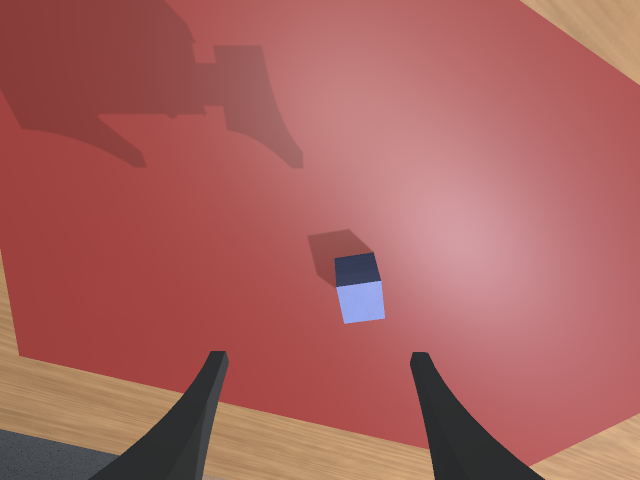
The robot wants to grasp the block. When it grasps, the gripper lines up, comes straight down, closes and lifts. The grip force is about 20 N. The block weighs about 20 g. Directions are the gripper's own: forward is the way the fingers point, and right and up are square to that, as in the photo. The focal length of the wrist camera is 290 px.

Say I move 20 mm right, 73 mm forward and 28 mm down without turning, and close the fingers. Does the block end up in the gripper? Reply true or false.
true

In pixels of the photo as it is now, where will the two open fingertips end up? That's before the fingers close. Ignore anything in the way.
(295, 285) and (406, 286)

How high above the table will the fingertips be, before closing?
8 mm
